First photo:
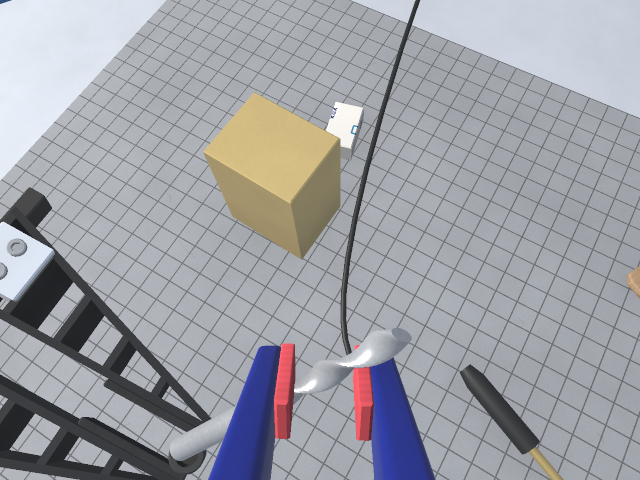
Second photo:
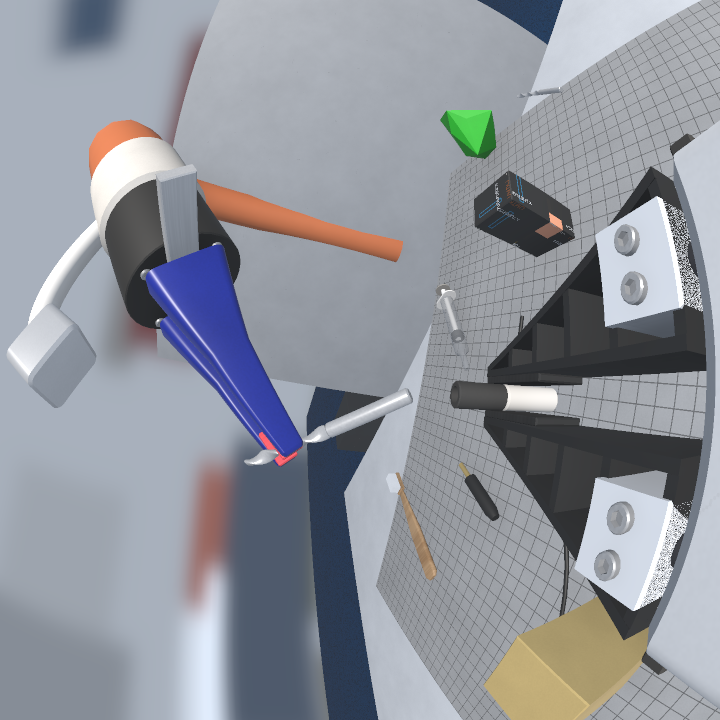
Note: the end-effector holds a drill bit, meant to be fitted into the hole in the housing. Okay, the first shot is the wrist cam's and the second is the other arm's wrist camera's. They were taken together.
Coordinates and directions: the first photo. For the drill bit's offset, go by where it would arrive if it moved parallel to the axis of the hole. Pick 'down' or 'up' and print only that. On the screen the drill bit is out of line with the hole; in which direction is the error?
up
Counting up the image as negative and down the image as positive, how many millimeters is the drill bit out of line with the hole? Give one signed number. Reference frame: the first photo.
-2 mm
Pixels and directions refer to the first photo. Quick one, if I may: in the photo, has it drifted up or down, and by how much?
Up, 2 mm
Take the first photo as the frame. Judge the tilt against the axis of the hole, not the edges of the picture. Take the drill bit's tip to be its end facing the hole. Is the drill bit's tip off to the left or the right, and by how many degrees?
The left, 32°
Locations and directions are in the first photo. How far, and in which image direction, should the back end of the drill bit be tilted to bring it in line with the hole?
32° to the left
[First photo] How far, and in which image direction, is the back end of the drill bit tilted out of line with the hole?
32° to the right
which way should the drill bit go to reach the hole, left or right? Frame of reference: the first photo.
right
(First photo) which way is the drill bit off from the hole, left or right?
left
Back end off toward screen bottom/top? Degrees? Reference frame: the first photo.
Toward screen top, 15°
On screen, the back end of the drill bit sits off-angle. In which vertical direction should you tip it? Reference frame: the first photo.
Down
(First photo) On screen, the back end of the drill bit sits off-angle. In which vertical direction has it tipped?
Up
